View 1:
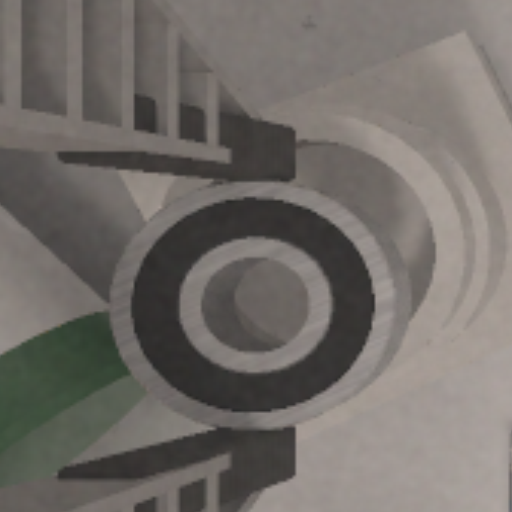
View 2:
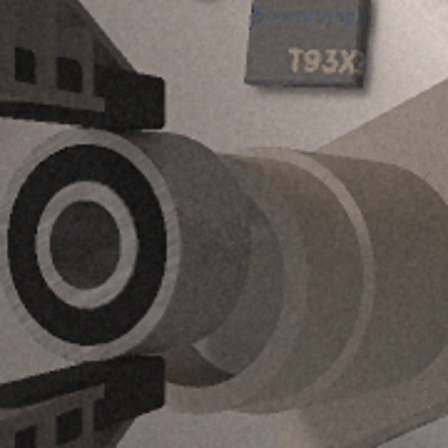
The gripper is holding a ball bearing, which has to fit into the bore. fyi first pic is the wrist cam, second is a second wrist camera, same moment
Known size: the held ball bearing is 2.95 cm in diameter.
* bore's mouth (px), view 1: (314, 252)
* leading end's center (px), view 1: (284, 300)
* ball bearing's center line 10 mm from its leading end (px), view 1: (260, 304)
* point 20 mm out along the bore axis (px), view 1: (268, 260)
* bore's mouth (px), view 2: (195, 281)
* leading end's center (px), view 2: (160, 241)
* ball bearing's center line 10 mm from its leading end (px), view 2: (95, 244)
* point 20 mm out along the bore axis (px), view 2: (70, 286)
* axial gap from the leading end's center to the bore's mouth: 8.1 mm
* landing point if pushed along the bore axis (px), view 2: (206, 241)
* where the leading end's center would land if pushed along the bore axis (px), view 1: (302, 295)
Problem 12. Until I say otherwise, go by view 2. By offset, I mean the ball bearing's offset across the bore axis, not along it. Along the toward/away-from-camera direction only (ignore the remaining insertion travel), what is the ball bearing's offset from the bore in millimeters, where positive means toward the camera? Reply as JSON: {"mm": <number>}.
{"mm": 1.7}
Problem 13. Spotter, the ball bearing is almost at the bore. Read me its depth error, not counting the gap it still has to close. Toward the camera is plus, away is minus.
+1.7 mm
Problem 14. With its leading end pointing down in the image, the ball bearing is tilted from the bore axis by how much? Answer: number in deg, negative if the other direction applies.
-3
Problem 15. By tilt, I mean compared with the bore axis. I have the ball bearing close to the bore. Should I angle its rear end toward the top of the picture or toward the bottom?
Top
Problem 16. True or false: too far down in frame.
False
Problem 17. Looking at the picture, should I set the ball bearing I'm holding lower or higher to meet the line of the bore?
lower
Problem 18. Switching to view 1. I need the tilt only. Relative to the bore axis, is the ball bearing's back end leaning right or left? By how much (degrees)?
0°
